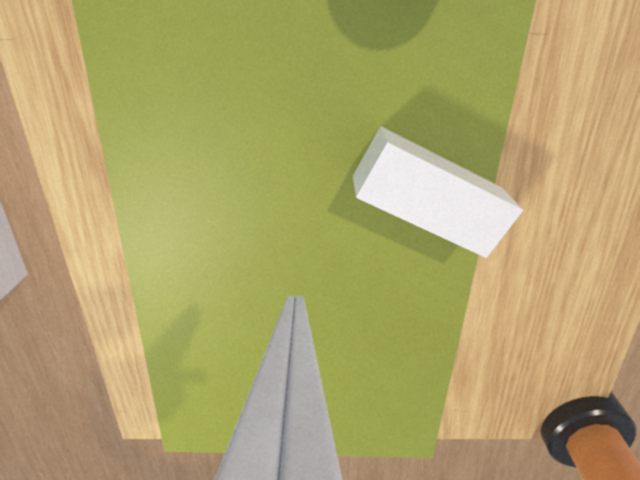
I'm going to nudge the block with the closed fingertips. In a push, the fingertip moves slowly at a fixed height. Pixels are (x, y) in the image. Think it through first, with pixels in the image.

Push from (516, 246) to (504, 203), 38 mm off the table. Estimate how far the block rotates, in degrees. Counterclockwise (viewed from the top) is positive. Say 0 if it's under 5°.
Center of mass: (433, 192)
Looking along the push, its line passes 42 mm right of the center of mass.
Pushing on the right turns it counterclockwise.
Answer: 15
